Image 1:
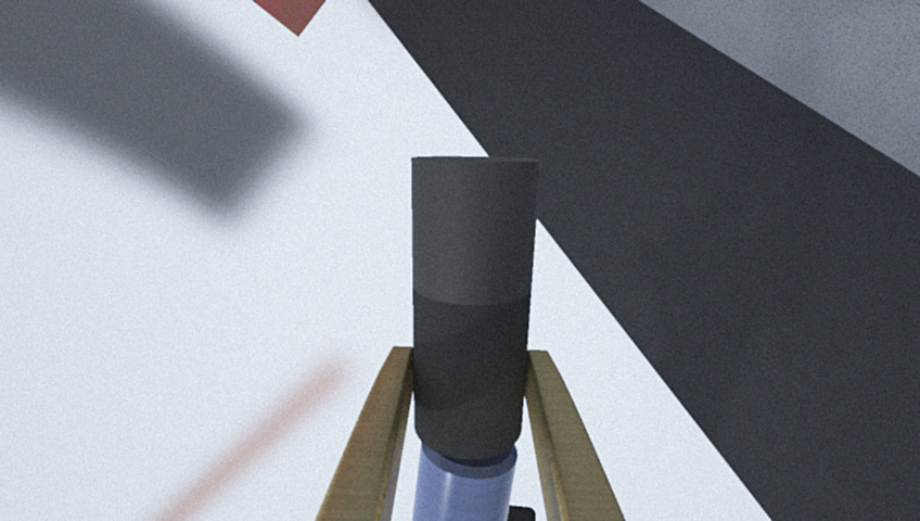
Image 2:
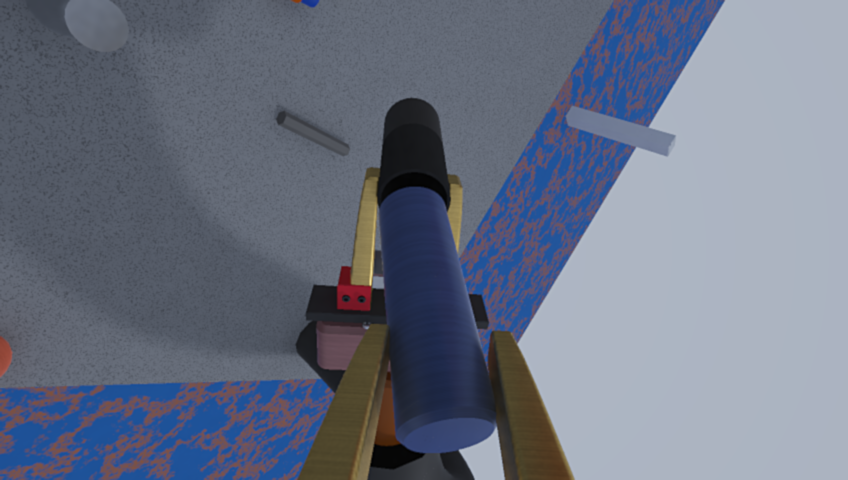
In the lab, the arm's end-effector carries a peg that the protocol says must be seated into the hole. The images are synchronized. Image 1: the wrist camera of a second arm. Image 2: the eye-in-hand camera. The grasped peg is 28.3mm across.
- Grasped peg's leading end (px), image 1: (470, 439)
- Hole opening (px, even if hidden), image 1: (467, 422)
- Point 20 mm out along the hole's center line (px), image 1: (466, 478)
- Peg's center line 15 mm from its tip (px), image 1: (463, 483)
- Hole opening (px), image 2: (414, 201)
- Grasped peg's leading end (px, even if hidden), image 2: (411, 210)
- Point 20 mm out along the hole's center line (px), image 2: (415, 230)
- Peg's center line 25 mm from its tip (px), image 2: (419, 253)
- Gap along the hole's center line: 4.5 mm
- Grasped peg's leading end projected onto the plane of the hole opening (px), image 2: (411, 204)
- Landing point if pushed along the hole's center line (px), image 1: (470, 426)
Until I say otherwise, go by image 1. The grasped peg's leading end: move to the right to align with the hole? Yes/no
No
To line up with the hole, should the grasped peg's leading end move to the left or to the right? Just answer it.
Left
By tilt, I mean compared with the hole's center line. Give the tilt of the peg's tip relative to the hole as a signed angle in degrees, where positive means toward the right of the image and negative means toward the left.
+6°
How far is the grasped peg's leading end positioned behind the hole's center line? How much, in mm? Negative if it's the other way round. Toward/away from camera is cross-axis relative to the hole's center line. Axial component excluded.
-1.9
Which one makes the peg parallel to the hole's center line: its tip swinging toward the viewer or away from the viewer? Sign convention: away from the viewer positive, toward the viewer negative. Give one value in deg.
-4
